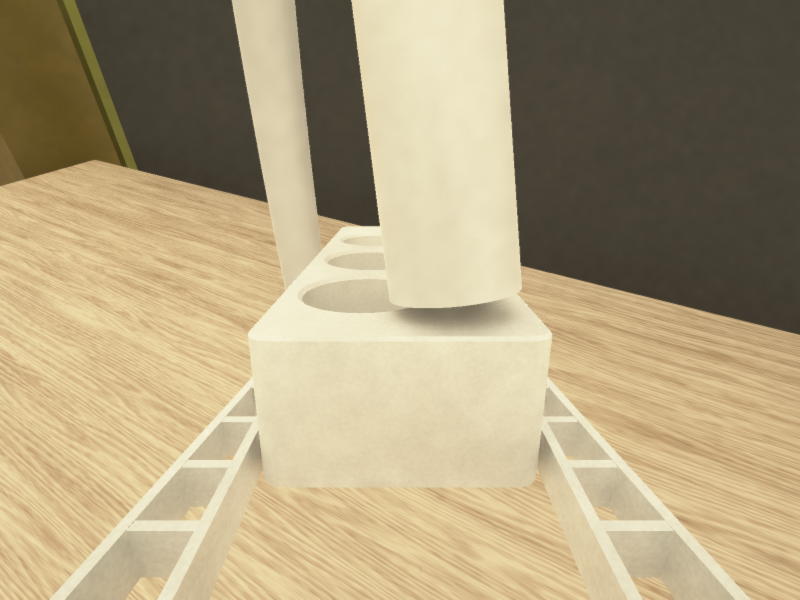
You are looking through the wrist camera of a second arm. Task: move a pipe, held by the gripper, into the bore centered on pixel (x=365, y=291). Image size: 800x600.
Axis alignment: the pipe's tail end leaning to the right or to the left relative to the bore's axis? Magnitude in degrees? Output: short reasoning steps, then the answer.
Tip at (454, 292)
30 mm back along its center line: (438, 125)
If it were straight, that would be at (461, 121)
The difference has a component of 21.0 px to the left
At about 5.81 px/mm, that's 21.0 / 5.81 = 3.6 mm
Its tail end leans asin(3.6 / 30) = 7° that way, so its tip points to the right
=> 7° left
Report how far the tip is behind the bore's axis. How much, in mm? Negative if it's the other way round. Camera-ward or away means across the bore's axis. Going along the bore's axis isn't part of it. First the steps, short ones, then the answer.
Tip at (454, 292), bore at (365, 291)
Gap along the axis ≈ 3.9 mm
Pushed straight in, it lands at (453, 311)
Its miss has a component of 20.1 px toward the viewer
Scale that way ≈ 1.46 px/mm
Offset = 20.1 / 1.46 = 13.8 mm
=> -13.8
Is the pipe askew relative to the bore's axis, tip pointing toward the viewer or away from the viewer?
toward
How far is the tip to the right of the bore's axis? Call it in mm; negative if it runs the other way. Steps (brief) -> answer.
Tip at (454, 292), bore at (365, 291)
Gap along the axis ≈ 3.9 mm
Pushed straight in, it lands at (453, 311)
Its miss has a component of 87.3 px to the right
Scale that way ≈ 4.81 px/mm
Offset = 87.3 / 4.81 = 18.1 mm
=> 18.1
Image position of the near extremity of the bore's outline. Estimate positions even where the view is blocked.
(359, 311)
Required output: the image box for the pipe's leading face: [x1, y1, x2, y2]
[389, 279, 521, 308]
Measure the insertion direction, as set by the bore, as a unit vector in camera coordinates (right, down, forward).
[0.00, 0.95, 0.30]
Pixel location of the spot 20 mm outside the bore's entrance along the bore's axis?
(363, 199)
